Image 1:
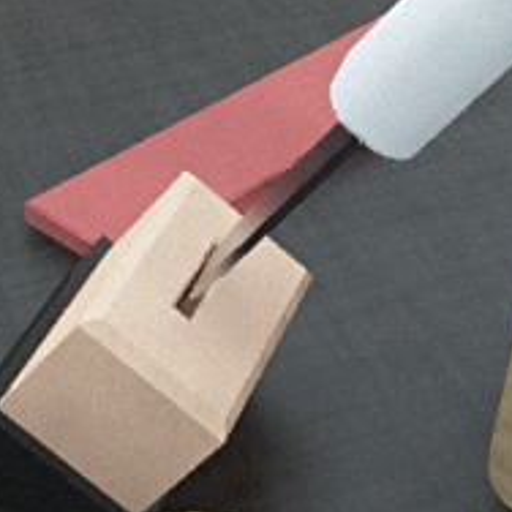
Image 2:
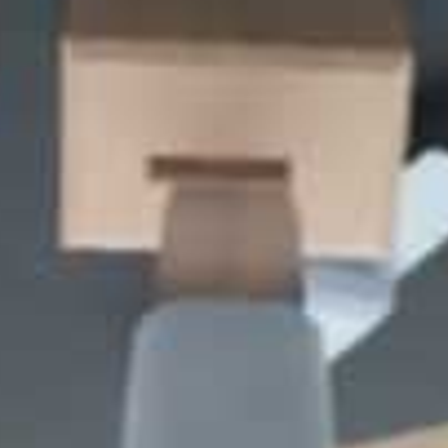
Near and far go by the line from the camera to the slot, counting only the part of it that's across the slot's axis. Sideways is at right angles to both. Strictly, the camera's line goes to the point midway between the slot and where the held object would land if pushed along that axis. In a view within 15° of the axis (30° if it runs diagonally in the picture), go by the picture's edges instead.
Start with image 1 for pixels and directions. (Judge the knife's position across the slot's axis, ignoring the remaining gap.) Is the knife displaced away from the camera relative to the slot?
No
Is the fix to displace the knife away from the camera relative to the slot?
Yes
